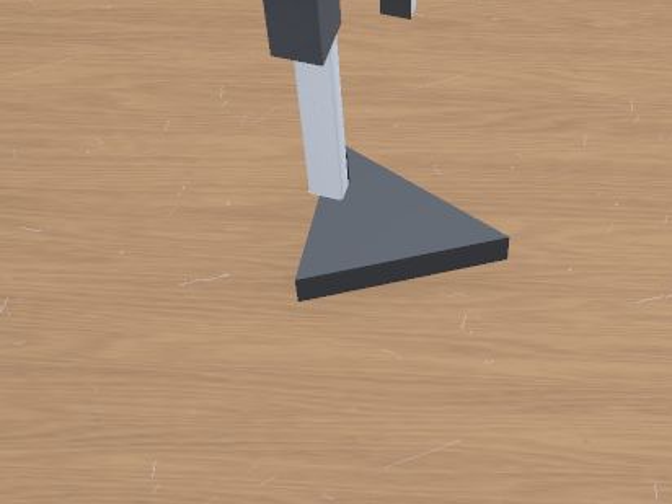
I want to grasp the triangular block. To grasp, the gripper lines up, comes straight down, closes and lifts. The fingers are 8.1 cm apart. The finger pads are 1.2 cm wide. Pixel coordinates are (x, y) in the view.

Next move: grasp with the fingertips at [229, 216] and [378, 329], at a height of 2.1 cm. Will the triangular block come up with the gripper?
No.
